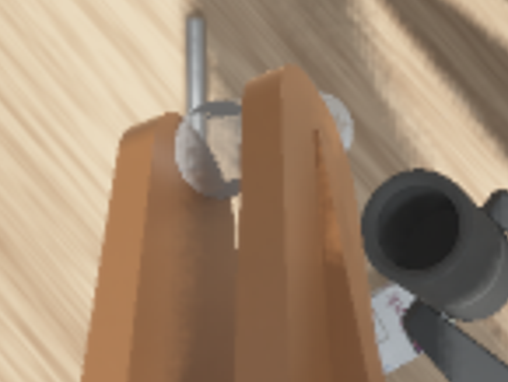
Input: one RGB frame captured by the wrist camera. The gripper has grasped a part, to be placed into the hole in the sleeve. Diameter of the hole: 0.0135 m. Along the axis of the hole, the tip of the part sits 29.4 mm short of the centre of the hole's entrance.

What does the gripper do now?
Swing the part's tail end 4° left and 21° up in the image, pivoting on its leading end. Shift the part 5.0 mm right and 6.9 mm down in the image. Then slide it straight in.
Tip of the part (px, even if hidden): x=317, y=129
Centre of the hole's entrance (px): x=415, y=225
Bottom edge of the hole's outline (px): x=416, y=268
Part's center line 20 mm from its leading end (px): x=273, y=138
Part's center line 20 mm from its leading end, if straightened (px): x=260, y=80
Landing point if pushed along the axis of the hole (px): x=383, y=185
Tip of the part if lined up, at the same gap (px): x=352, y=173
